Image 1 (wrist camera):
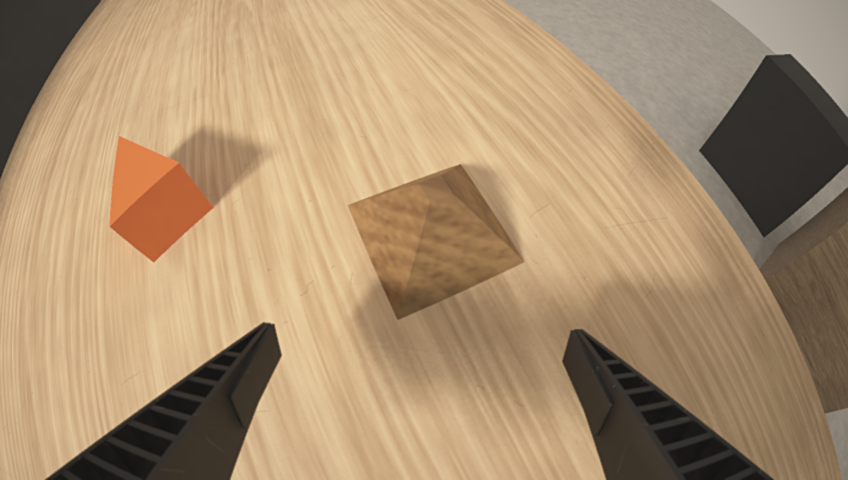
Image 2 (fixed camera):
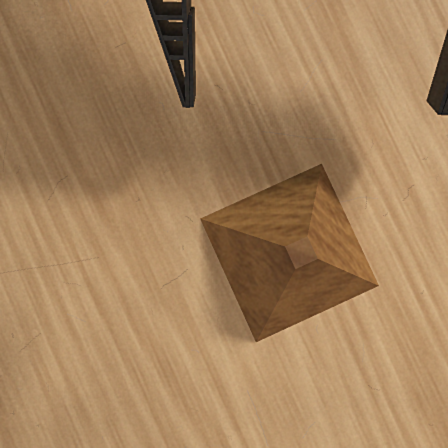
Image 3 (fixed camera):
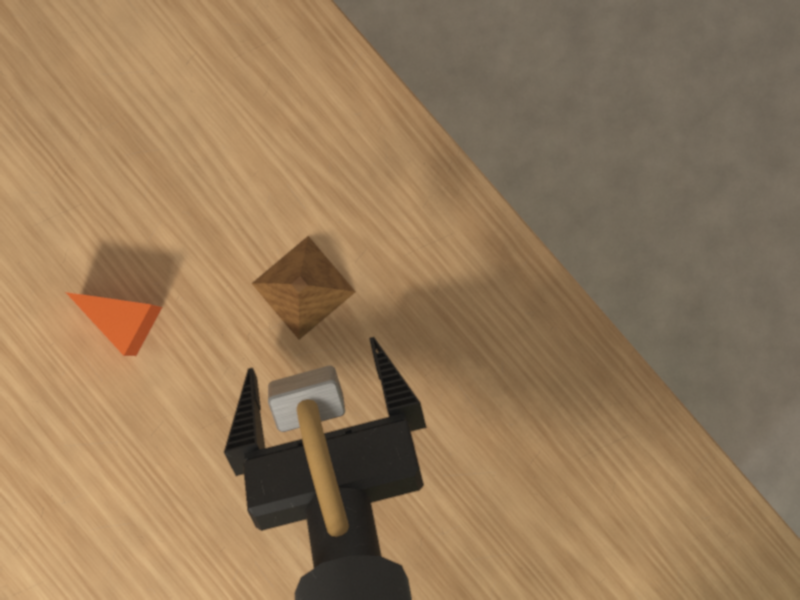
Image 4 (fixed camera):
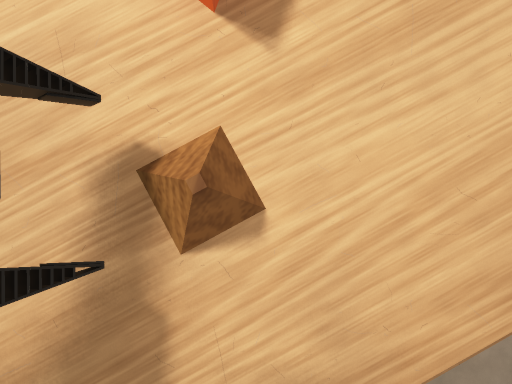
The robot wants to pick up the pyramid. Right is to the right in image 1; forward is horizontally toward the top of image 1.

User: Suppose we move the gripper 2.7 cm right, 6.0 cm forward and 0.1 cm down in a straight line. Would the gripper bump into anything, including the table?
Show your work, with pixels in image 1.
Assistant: Path of the gripper's tip: (422, 348) to (493, 186)
Height above the table: 3.0 cm to 2.9 cm
Nothing is in the way.
Answer: No.
